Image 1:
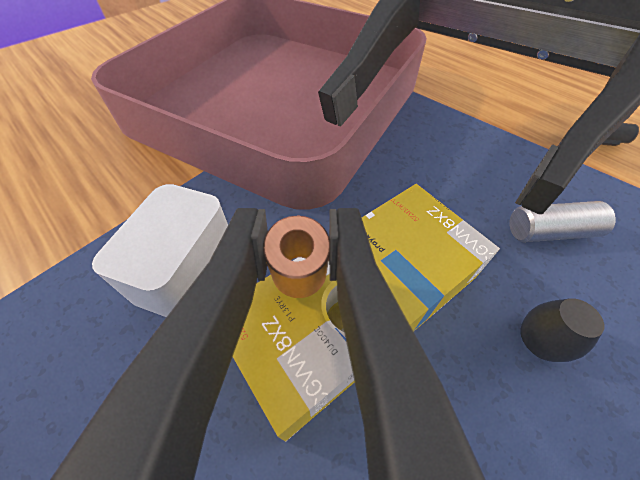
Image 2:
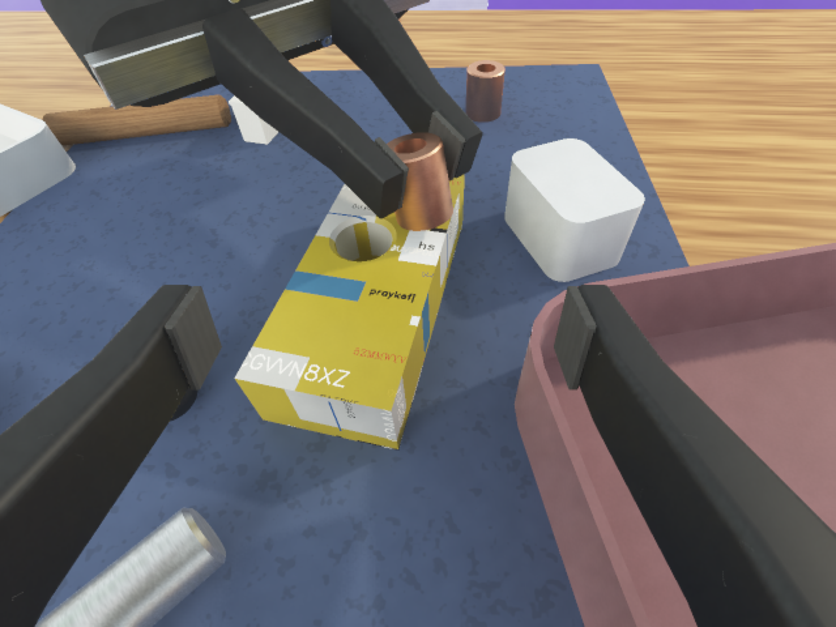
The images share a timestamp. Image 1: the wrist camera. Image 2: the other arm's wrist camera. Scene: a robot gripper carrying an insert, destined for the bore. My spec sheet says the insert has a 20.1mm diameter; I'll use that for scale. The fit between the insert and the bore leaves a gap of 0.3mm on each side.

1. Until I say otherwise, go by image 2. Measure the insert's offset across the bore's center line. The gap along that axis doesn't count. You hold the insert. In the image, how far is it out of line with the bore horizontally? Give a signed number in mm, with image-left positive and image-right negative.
-22 mm

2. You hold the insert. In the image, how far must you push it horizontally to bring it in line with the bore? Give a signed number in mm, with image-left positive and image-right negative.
+22 mm

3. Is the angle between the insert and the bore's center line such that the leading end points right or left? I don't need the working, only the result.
Right

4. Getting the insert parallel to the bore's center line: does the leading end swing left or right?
Left

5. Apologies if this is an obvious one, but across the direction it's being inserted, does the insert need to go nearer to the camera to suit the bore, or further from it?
nearer

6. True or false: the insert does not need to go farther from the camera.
True

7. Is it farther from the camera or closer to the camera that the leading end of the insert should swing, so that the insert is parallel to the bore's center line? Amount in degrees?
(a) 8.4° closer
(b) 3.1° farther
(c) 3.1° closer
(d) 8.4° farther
d

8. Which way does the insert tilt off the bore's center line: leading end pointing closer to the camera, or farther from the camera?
Closer

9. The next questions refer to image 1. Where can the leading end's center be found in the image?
[299, 270]

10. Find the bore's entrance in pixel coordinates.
[354, 304]

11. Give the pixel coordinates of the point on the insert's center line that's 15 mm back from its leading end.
[298, 256]

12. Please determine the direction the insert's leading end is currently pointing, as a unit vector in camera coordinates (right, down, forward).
[-0.03, 0.43, 0.90]

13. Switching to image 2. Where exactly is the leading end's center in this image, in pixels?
[424, 214]

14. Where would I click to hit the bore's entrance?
[362, 237]

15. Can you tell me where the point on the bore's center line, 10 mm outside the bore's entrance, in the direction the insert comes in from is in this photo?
[358, 215]

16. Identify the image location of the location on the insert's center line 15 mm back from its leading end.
[416, 174]

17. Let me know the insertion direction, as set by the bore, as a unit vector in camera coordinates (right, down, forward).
[0.04, 0.63, 0.78]

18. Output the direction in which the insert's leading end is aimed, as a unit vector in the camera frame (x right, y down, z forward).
[0.19, 0.71, 0.68]

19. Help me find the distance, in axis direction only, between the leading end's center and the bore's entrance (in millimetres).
6

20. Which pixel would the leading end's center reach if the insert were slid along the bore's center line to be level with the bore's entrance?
[425, 227]

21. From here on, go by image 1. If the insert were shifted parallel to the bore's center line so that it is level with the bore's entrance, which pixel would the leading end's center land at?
[300, 278]

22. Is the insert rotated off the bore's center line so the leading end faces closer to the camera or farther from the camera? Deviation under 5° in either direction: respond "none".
Farther
